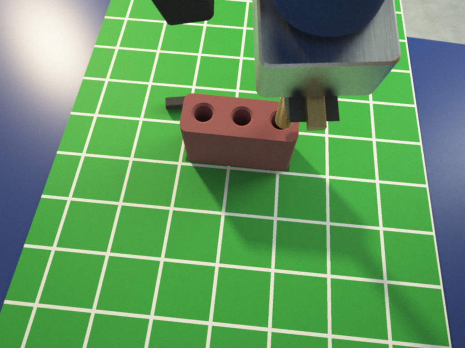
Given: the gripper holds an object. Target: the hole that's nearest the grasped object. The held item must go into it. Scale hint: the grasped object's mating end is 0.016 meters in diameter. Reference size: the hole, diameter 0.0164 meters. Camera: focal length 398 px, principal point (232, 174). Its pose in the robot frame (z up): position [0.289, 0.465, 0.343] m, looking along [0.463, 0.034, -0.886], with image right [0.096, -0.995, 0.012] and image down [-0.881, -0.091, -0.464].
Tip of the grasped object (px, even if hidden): (284, 120)
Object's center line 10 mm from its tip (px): (285, 115)
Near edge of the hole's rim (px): (278, 128)
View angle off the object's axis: 21°
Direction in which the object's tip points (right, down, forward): [0.01, 0.21, 0.98]
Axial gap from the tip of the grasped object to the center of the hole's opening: 7.5 mm
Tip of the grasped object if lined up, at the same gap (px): (281, 115)
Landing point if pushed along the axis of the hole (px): (283, 124)

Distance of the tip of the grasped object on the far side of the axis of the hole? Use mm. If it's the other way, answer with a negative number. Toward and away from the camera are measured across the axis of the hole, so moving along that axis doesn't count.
-3.7

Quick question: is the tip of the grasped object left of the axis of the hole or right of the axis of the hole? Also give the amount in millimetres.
Right, 2.7 mm

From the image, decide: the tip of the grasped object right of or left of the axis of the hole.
Right

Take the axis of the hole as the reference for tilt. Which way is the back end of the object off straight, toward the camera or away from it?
Toward the camera, by 10°.

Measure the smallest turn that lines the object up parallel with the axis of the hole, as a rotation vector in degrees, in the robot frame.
[0, 10, 0]

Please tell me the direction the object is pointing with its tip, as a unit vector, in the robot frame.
[0.27, 0.01, -0.96]

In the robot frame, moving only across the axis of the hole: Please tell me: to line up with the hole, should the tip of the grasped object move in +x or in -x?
+x

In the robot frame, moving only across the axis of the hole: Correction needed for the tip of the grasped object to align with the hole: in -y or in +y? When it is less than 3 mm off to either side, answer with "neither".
neither

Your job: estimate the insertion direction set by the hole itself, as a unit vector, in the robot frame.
[0.09, 0.00, -1.00]
